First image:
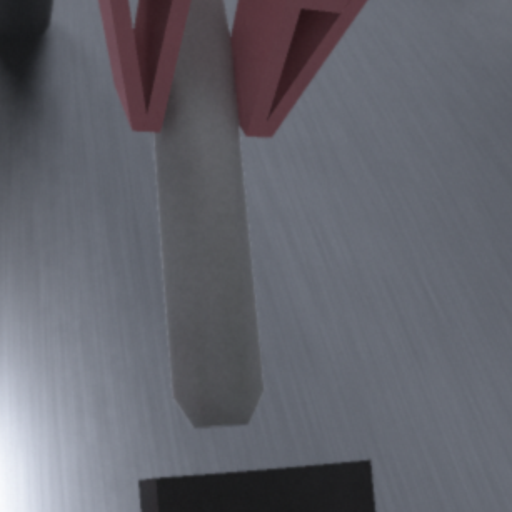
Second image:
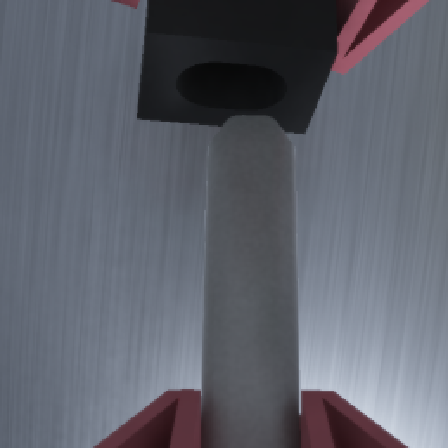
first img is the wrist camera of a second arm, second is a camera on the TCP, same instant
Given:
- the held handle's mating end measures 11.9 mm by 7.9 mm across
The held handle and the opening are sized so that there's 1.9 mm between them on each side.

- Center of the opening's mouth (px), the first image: (246, 471)
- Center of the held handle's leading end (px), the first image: (221, 426)
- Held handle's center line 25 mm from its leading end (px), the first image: (205, 234)
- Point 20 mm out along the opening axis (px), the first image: (233, 315)
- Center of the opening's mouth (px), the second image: (231, 87)
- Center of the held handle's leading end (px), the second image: (251, 124)
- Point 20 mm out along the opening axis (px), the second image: (228, 215)
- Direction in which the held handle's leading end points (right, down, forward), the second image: [-0.01, -0.87, 0.49]
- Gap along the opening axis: 6 mm
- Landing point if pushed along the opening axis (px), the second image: (251, 88)
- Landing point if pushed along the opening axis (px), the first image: (225, 473)

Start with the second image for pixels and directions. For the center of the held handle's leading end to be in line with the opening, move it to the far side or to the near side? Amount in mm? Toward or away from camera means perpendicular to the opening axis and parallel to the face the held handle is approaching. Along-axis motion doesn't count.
0 mm

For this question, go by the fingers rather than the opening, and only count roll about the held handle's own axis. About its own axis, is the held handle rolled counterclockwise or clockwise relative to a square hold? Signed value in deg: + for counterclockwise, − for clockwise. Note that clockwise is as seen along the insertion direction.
0

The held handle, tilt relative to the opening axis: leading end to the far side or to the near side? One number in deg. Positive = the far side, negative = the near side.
0

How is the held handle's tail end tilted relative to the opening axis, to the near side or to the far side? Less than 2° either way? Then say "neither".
neither

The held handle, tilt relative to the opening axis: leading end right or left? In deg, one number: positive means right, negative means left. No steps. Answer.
0

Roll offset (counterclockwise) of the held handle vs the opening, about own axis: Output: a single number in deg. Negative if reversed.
+8

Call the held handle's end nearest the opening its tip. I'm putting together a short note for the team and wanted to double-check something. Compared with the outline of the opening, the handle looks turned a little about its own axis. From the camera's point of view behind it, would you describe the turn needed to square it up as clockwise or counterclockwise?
Clockwise
